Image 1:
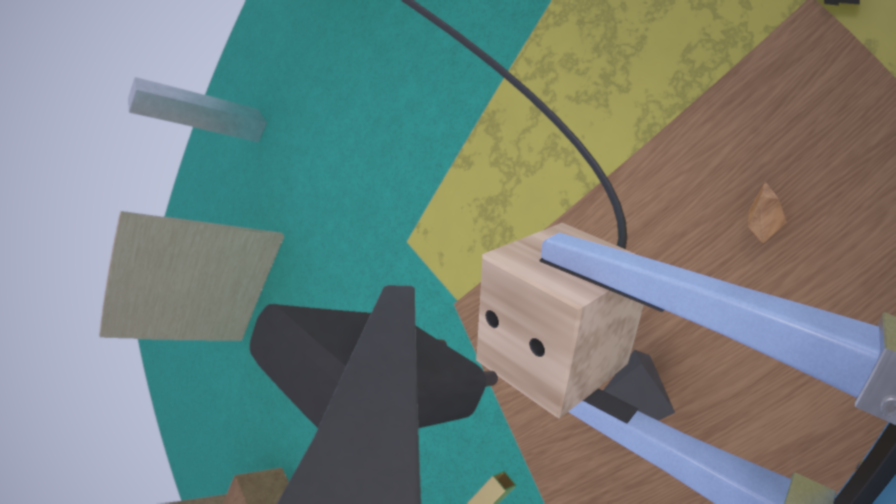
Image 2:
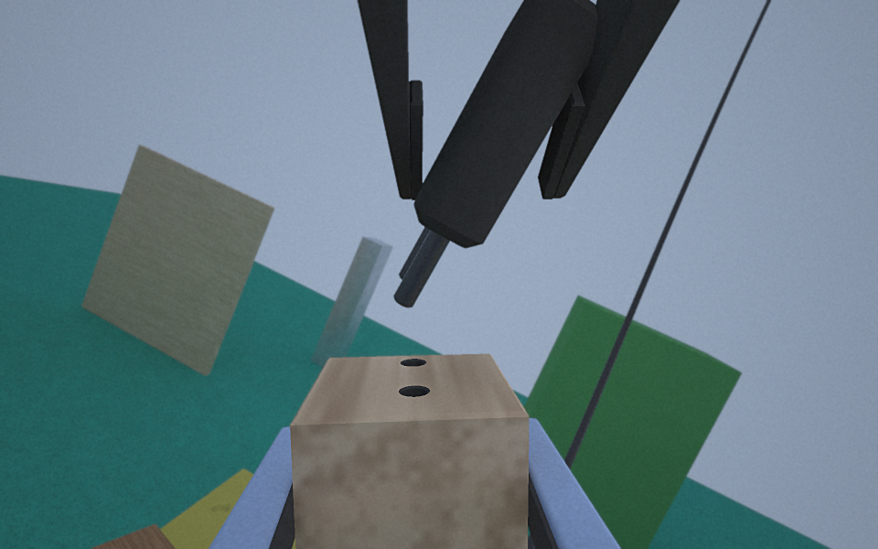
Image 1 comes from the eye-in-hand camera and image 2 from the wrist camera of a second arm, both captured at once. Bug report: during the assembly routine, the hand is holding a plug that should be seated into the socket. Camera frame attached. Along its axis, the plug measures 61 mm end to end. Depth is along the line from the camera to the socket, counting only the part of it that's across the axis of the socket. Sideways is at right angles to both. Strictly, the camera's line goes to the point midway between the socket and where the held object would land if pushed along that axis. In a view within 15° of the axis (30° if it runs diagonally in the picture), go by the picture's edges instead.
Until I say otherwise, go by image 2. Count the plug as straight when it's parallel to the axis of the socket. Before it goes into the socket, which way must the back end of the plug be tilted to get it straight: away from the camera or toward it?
The back end must be tilted 8° away from the camera.
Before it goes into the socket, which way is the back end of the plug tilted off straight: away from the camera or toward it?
The back end is tilted 8° toward the camera.
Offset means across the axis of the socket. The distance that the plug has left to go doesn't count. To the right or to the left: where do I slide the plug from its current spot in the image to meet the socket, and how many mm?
To the right, 2 mm
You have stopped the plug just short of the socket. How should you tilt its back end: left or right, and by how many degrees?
Left, 29°
